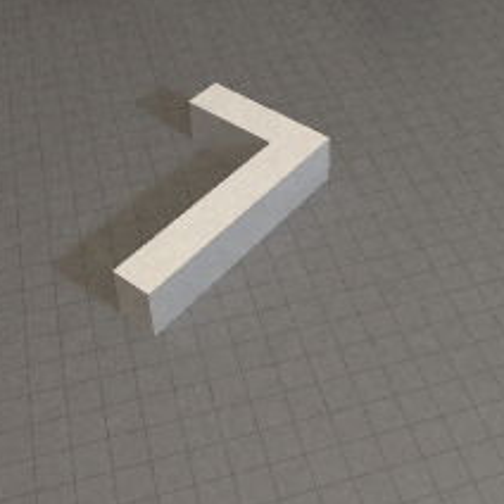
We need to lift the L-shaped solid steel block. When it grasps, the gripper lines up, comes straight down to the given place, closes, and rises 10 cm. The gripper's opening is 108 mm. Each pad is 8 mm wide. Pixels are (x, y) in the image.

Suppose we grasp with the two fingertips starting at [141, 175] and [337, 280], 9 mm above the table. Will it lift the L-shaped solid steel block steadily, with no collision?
Yes.
